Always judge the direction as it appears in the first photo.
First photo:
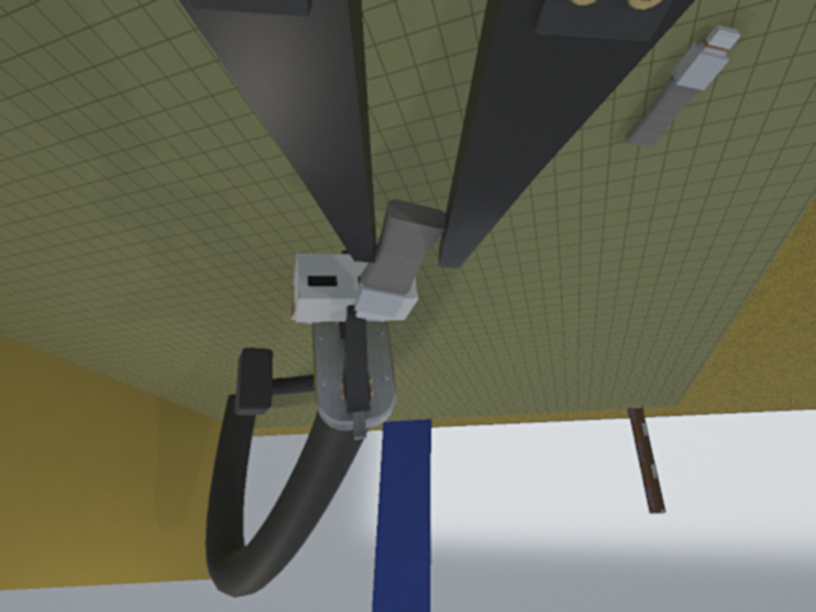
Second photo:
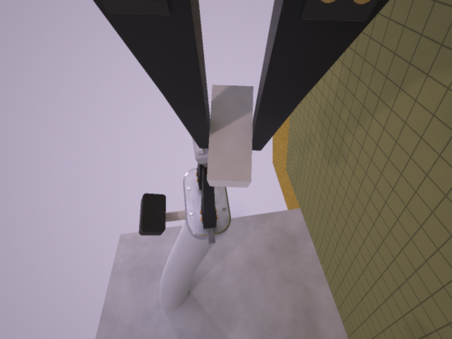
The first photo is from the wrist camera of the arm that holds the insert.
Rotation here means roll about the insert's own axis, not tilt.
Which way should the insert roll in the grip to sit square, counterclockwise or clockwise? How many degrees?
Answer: 0 degrees
